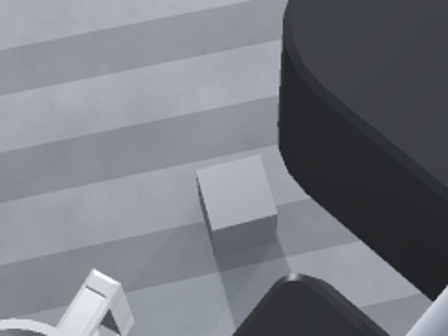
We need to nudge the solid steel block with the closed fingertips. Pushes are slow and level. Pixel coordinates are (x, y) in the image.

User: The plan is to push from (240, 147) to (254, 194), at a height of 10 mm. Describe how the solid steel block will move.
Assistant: It slides, and turns clockwise by about 35° (seen from above).
